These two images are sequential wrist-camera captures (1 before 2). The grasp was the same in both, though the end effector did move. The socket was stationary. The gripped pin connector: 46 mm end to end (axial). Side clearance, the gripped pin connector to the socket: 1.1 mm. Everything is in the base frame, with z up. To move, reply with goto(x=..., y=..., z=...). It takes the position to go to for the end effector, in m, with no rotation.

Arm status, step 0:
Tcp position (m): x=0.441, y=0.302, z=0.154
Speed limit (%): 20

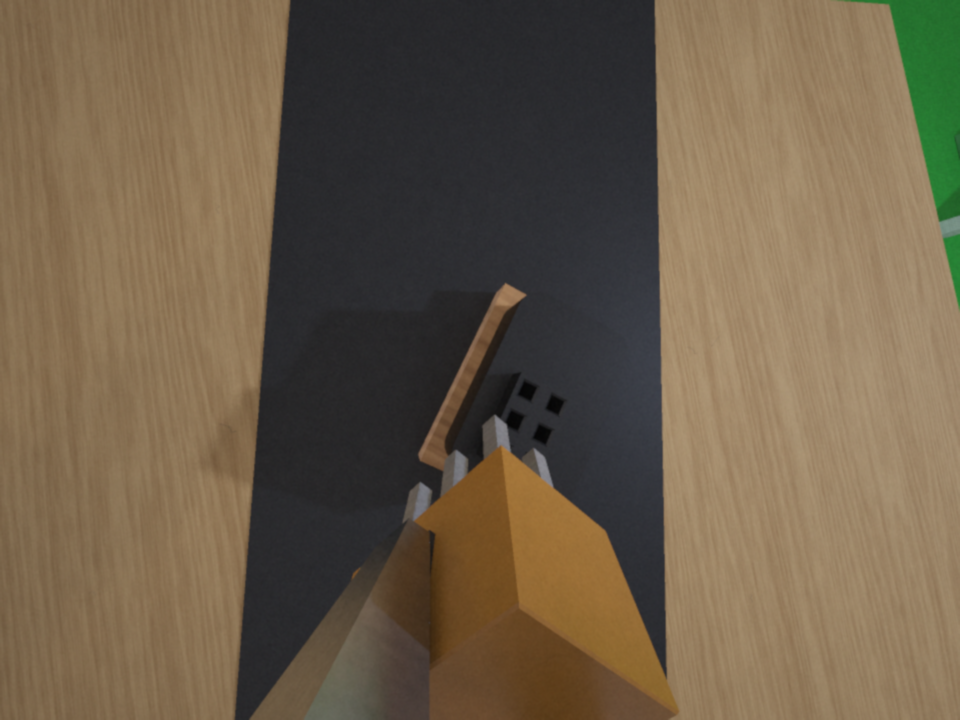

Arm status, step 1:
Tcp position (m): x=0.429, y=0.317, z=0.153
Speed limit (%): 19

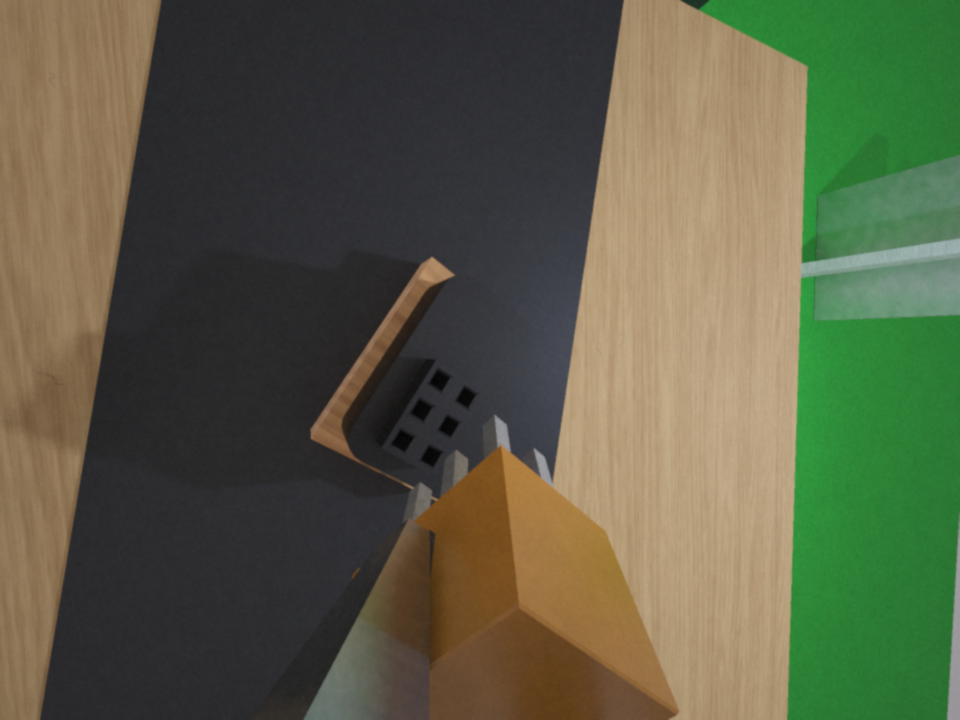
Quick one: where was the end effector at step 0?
x=0.441, y=0.302, z=0.154
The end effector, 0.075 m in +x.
goto(x=0.504, y=0.317, z=0.153)
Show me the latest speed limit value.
19%
